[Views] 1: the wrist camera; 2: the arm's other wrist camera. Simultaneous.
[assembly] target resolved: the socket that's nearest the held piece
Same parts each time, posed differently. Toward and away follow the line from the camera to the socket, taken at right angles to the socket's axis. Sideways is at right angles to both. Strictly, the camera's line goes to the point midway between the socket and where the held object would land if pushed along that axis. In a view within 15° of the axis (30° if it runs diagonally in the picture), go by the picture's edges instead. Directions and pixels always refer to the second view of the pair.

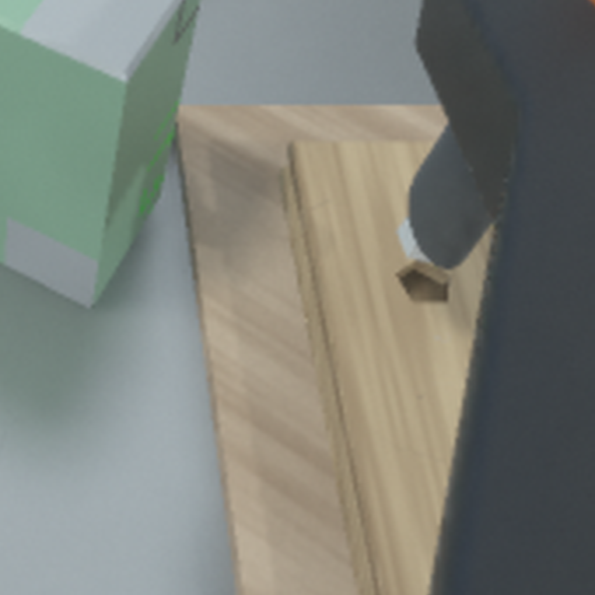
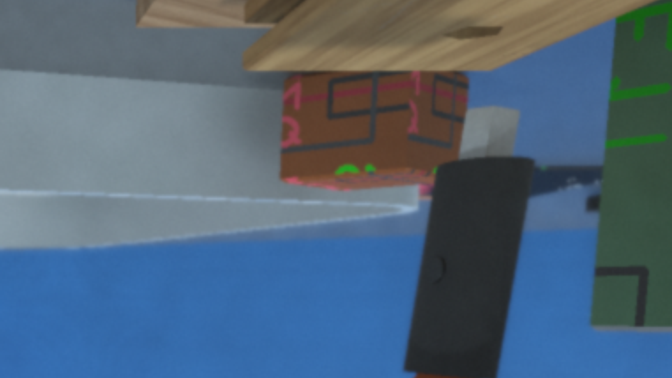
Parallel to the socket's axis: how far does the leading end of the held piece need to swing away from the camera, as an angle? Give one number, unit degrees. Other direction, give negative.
-4
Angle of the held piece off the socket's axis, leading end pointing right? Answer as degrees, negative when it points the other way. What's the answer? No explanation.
5
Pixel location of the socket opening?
(473, 32)
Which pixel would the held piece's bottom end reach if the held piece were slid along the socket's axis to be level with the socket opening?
(498, 32)
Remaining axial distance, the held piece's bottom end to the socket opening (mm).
7.5 mm

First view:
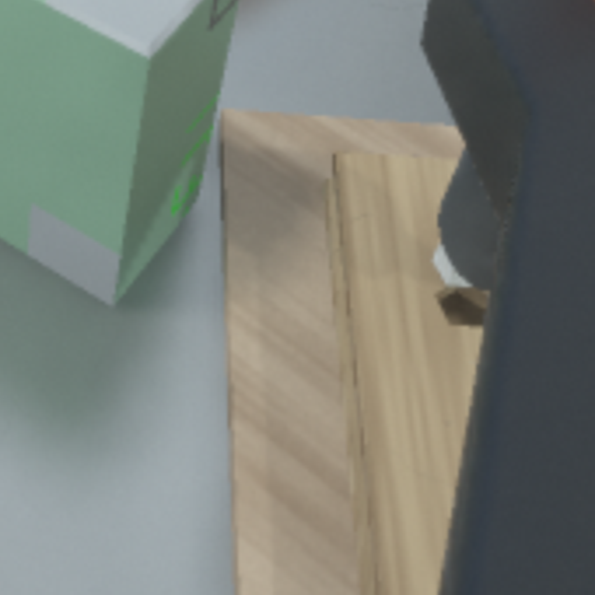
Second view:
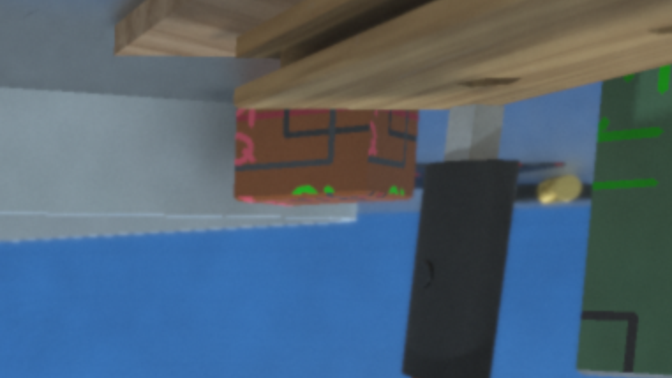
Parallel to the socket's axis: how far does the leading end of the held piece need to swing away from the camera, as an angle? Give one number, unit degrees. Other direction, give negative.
1
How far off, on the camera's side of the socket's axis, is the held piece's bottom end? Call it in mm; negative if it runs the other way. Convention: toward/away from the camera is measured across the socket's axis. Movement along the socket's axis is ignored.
-2.7
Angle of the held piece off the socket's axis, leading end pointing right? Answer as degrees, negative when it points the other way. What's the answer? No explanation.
3
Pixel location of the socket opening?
(489, 82)
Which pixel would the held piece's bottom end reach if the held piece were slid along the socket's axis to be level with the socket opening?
(479, 87)
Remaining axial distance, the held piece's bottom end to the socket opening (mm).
1.8 mm

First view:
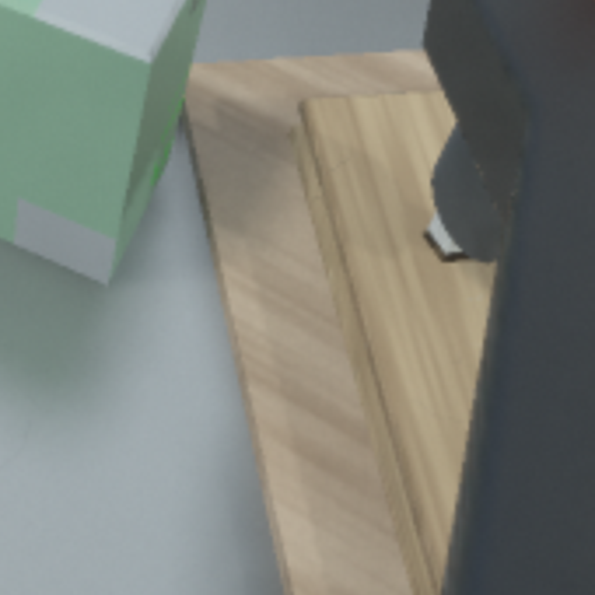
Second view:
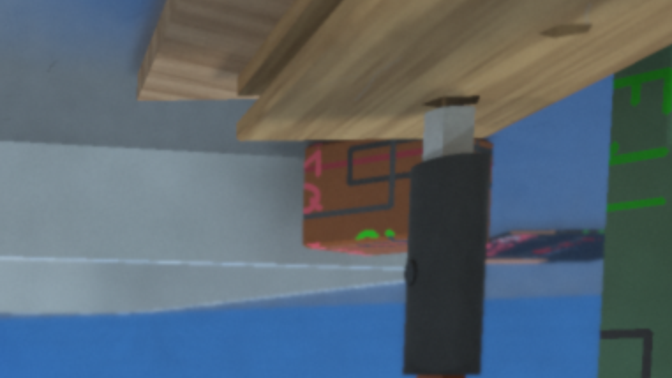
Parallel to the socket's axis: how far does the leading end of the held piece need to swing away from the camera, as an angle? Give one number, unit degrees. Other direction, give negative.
0
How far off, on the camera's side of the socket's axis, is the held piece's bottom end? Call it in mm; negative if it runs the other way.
-0.1
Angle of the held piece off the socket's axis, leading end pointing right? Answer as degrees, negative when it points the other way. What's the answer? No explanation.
0
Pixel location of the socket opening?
(452, 101)
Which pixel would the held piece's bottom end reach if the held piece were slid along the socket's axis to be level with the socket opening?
(452, 102)
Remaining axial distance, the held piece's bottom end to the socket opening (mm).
0.8 mm

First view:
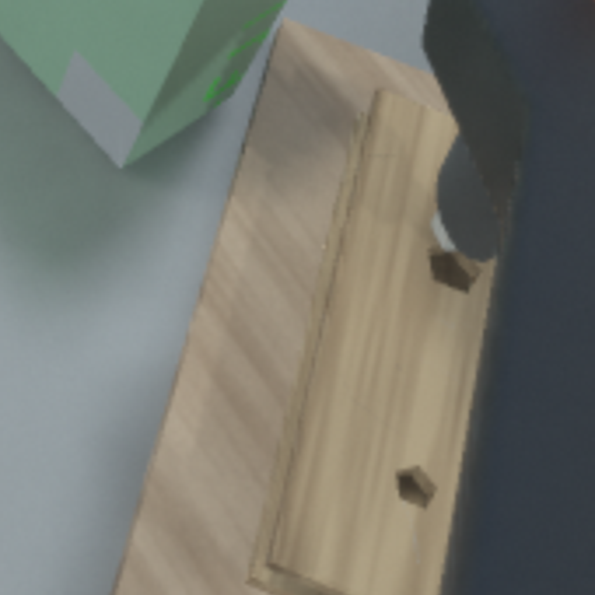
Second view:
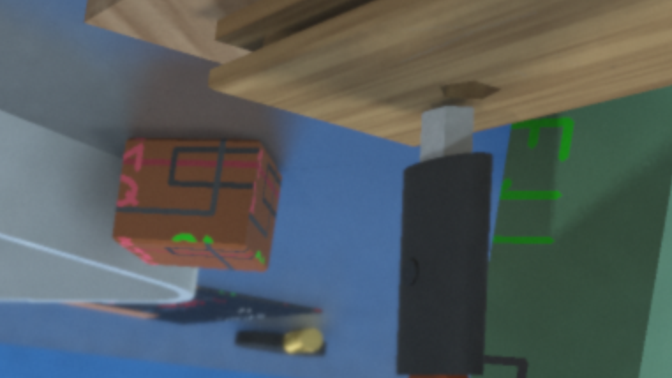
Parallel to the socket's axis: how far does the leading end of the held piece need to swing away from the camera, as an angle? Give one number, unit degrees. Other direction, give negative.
5
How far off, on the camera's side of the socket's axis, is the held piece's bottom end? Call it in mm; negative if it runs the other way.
-2.7
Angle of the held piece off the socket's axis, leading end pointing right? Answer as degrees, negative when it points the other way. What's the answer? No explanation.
-6
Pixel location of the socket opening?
(468, 90)
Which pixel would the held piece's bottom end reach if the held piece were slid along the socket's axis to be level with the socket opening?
(450, 99)
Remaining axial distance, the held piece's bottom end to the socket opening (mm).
1.2 mm

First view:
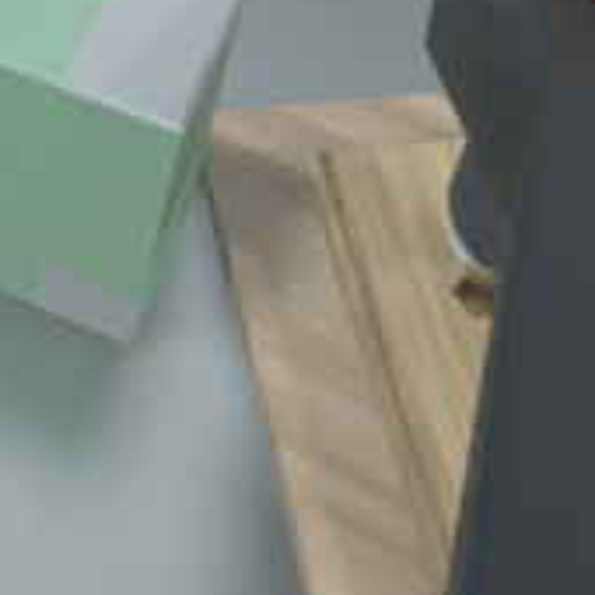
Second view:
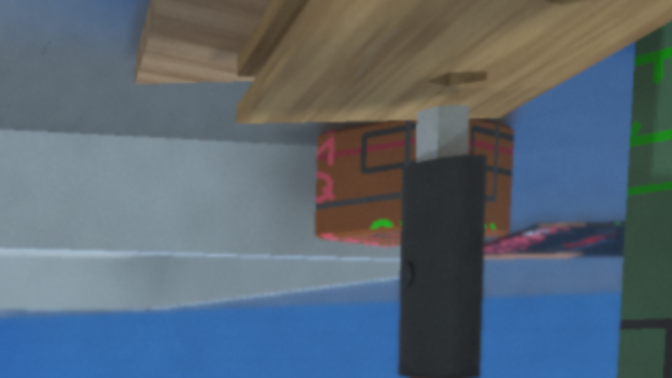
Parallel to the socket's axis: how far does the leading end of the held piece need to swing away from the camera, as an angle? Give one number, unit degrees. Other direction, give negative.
3
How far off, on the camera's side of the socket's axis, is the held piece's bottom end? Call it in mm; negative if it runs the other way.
-4.2
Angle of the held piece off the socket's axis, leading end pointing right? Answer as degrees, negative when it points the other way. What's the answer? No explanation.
-1
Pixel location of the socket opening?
(459, 78)
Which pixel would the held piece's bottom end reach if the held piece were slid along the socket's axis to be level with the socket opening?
(445, 89)
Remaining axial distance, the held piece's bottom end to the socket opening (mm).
1.9 mm

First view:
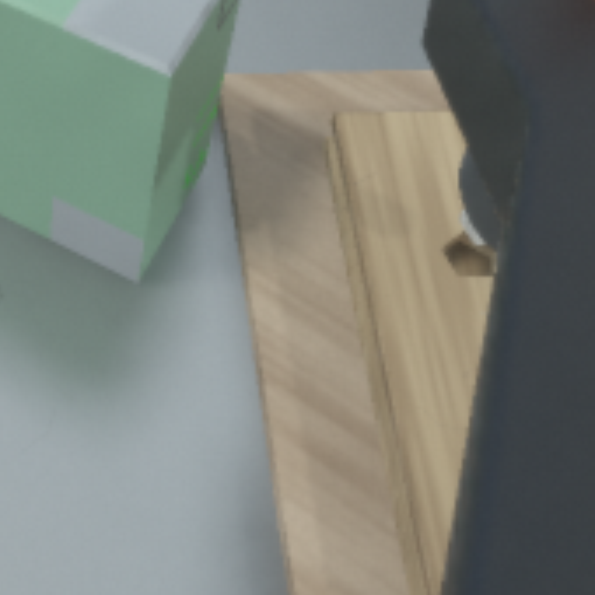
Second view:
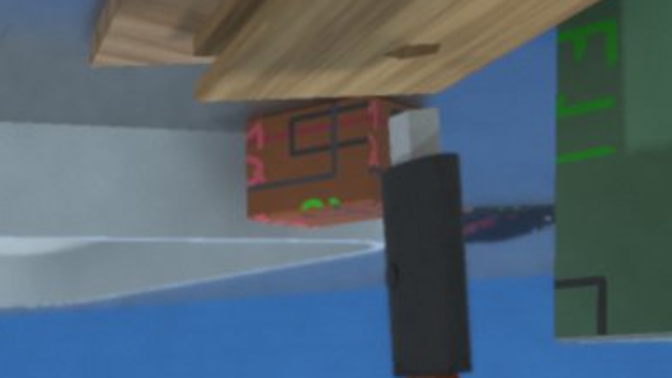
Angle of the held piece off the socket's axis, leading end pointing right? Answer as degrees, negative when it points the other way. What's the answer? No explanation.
-3
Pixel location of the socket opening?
(413, 51)
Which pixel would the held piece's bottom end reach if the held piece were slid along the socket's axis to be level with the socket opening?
(415, 51)
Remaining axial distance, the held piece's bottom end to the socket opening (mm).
6.2 mm
